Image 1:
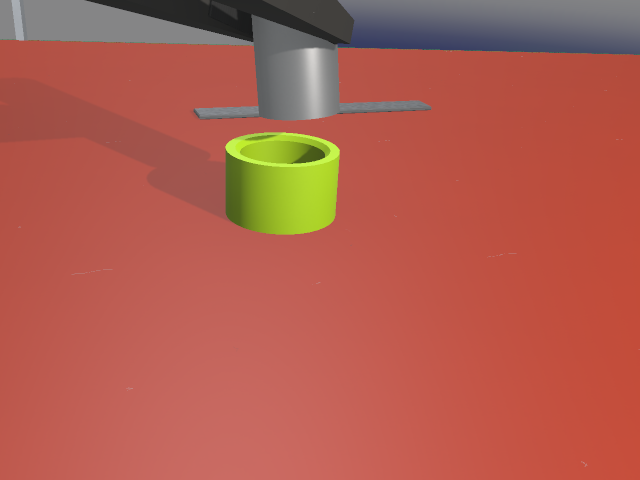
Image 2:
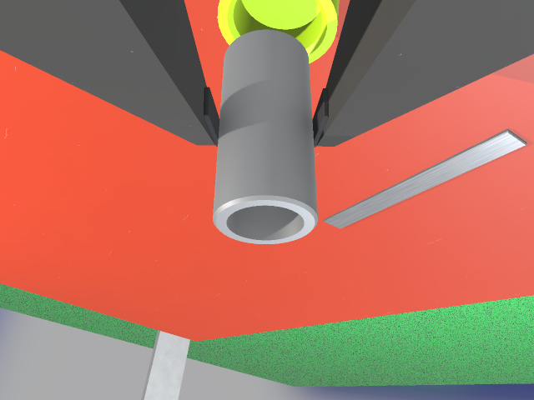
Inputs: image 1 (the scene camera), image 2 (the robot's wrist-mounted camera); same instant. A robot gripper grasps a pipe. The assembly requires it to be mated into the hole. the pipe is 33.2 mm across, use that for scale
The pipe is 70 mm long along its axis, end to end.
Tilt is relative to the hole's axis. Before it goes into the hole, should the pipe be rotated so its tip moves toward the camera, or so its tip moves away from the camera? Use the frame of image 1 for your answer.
It should be rotated so its tip moves away from the camera.
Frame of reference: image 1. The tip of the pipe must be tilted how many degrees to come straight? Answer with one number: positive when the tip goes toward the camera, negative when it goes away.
-4°
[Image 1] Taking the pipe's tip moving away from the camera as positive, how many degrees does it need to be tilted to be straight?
4°
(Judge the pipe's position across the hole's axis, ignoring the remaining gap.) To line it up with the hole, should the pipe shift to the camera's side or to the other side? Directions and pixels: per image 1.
the camera's side
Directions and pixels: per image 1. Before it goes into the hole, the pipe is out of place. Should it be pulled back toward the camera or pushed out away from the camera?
Pulled back
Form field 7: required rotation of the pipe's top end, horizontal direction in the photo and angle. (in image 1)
Right, 6°
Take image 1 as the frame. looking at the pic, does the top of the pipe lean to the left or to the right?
left
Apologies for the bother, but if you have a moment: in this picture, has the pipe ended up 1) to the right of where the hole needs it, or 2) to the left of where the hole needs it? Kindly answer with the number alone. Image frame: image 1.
1
